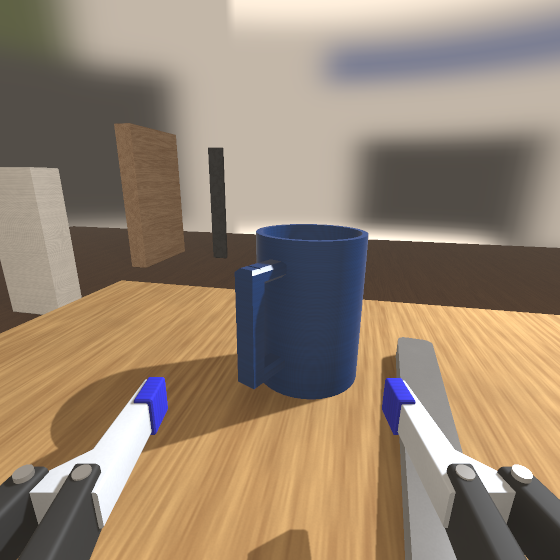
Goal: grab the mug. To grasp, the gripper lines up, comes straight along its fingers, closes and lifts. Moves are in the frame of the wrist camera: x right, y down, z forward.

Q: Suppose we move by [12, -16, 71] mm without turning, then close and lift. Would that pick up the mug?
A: Yes

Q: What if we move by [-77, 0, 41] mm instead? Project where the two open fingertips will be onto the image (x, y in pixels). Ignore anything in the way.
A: [47, 366] and [213, 366]

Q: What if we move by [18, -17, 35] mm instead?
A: [225, 335] and [396, 336]

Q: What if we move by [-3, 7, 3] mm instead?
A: [161, 406] and [373, 407]

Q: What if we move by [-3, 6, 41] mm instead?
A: [188, 377] and [353, 377]

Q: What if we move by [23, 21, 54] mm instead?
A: [240, 397] and [392, 397]

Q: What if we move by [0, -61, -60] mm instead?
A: [70, 208] and [470, 211]

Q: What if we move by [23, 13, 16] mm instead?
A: [230, 410] and [422, 410]

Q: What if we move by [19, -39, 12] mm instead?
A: [220, 293] and [418, 294]
